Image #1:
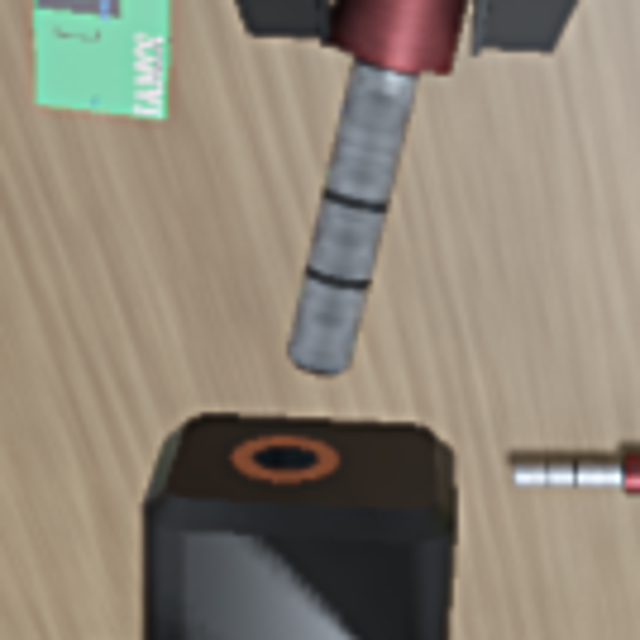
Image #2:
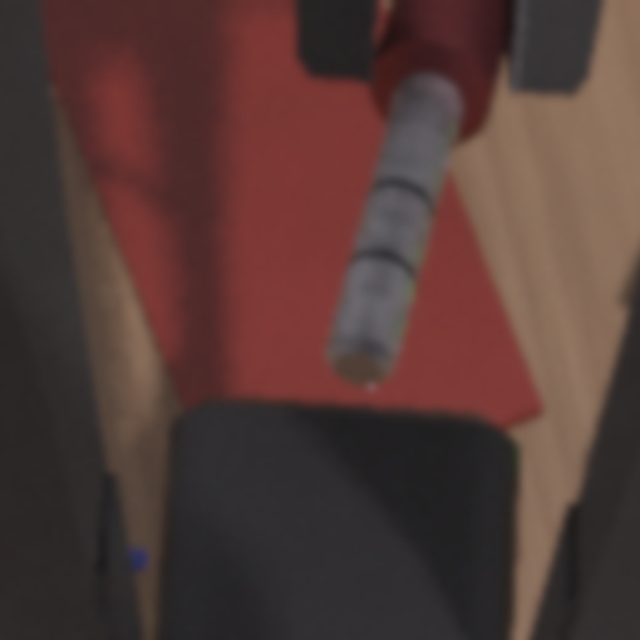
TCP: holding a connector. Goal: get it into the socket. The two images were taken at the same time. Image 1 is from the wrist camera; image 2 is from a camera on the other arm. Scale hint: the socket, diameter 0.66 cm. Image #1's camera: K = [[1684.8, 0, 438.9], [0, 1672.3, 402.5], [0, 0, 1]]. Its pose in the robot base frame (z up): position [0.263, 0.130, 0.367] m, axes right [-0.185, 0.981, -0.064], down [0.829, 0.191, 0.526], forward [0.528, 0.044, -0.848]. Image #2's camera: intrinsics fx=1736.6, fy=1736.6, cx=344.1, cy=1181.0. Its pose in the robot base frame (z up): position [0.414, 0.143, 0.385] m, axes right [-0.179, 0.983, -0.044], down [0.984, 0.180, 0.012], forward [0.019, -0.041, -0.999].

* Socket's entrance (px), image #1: [285, 458]
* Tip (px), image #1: [316, 368]
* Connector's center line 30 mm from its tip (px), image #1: [388, 57]
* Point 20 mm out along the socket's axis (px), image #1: [291, 262]
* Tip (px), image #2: [357, 369]
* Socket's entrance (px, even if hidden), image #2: [321, 468]
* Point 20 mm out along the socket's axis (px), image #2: [333, 262]
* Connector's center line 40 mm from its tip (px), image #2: [453, 9]
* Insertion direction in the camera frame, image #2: [-0.05, 0.99, -0.15]
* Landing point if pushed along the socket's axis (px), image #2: [352, 469]
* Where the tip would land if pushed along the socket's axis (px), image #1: [313, 460]
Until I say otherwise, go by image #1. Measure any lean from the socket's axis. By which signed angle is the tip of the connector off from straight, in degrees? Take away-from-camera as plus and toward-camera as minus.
-3.8°
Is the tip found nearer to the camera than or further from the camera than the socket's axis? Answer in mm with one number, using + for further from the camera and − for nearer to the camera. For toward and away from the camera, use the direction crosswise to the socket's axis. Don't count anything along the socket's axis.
-0.3
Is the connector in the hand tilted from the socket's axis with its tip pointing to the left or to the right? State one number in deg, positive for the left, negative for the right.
+10.5
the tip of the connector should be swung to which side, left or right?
right
